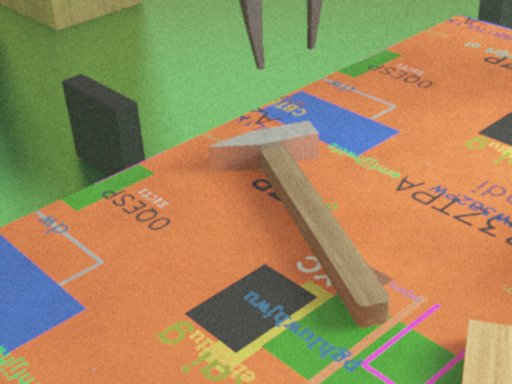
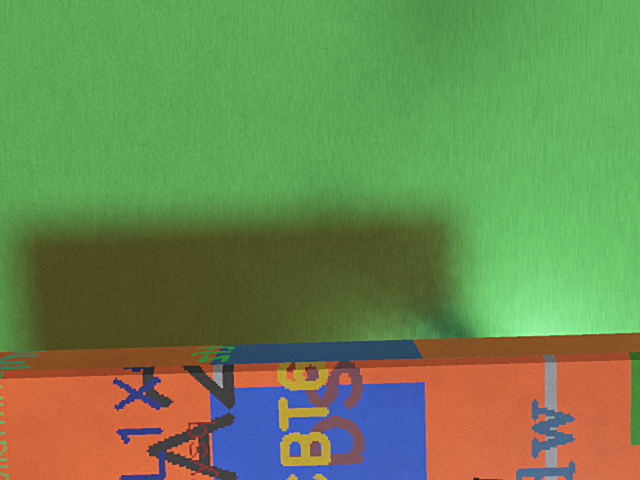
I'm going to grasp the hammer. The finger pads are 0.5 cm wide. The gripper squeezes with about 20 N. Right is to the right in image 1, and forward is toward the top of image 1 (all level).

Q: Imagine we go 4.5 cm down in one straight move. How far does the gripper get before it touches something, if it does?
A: All the way
